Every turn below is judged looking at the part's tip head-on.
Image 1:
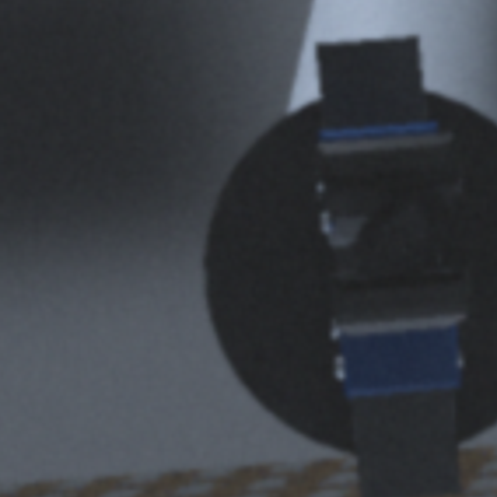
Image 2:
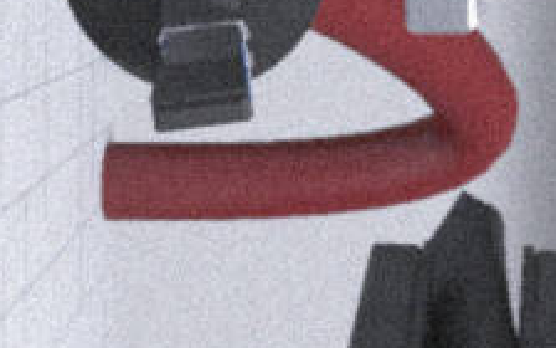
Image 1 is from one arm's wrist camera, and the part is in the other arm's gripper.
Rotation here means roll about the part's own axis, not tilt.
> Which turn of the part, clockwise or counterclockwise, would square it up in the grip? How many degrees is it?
Clockwise, 29°

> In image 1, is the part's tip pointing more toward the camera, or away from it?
Toward
